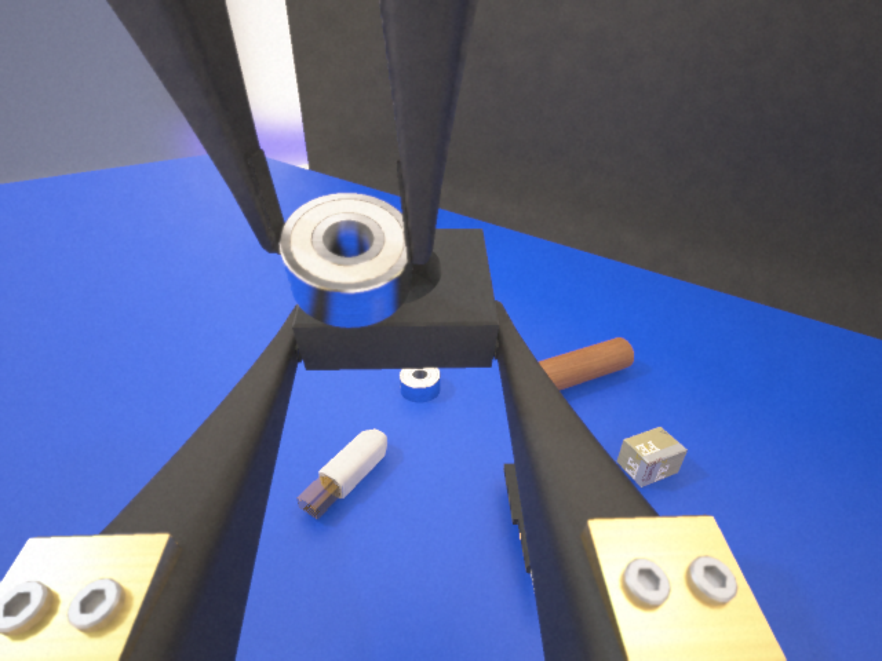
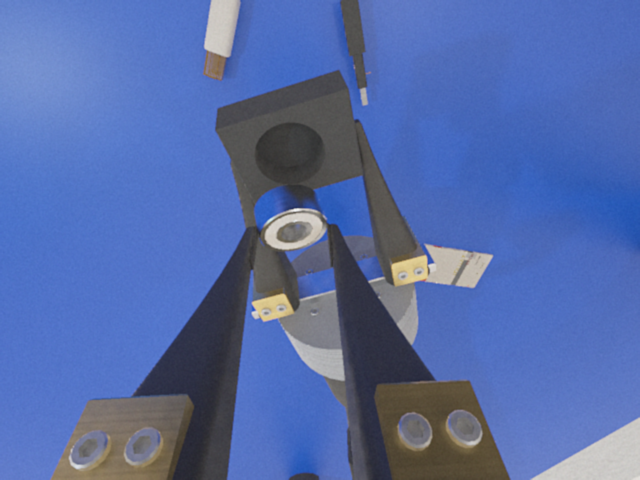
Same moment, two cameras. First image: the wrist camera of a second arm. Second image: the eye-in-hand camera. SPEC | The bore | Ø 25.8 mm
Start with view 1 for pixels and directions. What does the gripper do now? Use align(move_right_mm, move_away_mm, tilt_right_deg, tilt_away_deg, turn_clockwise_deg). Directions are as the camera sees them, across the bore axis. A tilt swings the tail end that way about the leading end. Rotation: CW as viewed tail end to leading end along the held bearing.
align(8.7, 13.6, -3, 10, 0)
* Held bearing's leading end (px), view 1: [351, 277]
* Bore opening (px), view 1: [390, 268]
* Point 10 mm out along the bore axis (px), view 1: [387, 235]
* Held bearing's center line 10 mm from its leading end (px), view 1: [348, 244]
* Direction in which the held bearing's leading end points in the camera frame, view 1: [-0.11, 0.53, 0.84]
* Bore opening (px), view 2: [290, 155]
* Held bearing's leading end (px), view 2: [287, 208]
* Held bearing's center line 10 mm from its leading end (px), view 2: [293, 228]
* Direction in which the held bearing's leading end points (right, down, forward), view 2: [-0.27, -0.80, 0.53]
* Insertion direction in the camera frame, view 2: [-0.15, -0.73, 0.67]
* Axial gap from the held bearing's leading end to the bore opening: 10.3 mm
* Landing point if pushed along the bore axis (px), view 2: [285, 190]
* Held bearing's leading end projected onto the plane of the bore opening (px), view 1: [357, 311]
